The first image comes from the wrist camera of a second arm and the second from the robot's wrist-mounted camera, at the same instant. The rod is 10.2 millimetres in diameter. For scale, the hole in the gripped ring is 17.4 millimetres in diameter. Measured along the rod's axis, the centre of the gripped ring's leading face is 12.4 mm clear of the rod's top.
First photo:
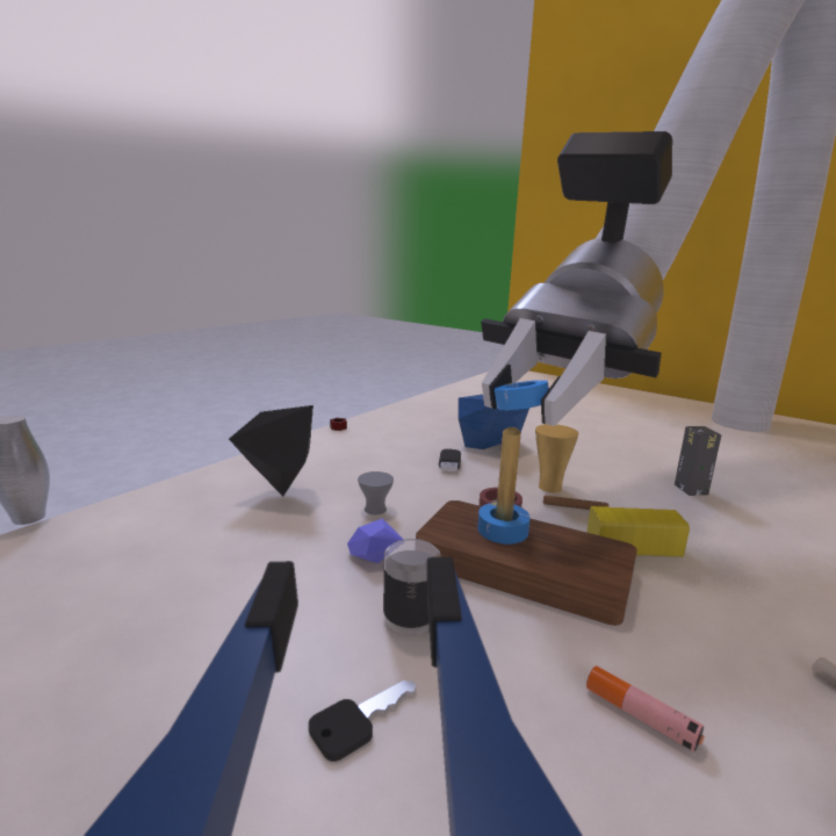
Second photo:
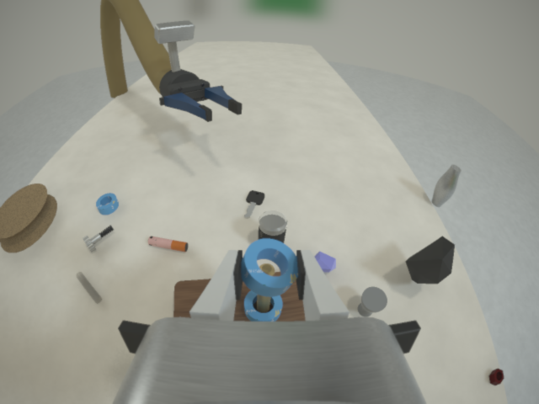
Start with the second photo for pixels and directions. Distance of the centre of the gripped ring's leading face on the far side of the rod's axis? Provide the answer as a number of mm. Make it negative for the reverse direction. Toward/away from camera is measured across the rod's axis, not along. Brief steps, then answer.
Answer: The second photo: leading end at (266, 272), rod at (266, 268)
The first photo: leading end at (523, 404), rod at (512, 428)
Let g be the gap along the axis, d the offset away from the second photo's camera, and s the offset to the right in the second photo
s ≈ -0.1 mm
In the second photo it looks -2.2 mm out along the axis: 0.52 g + 0.85 d = -2.2
In the first photo it looks 14.6 mm out along the axis: 0.95 g - 0.28 d + 0.16 s = 14.6
Solving: g = 12.4 mm, d = -10.2 mm
Final answer: -10.2
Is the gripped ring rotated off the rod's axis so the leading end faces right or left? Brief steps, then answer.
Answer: Leading end at (266, 272)
10 mm back along its center line: (272, 263)
If it were straight, that would be at (267, 262)
The difference has a component of 4.9 px right
At about 1.91 px/mm, that's 4.9 / 1.91 = 2.6 mm
Its upper end leans asin(2.6 / 10) = 15° that way, so its leading end points left
Final answer: left
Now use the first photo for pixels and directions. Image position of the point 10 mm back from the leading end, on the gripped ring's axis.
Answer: (521, 387)
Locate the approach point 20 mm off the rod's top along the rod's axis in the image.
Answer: (515, 395)
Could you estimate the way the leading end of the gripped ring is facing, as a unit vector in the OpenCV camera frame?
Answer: [0.17, 0.97, 0.15]
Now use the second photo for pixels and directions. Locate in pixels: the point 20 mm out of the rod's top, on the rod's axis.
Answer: (268, 249)
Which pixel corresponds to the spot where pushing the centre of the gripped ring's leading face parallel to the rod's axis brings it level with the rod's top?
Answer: (265, 282)
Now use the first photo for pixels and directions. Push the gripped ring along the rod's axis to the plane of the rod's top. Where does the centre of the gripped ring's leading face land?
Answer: (521, 424)
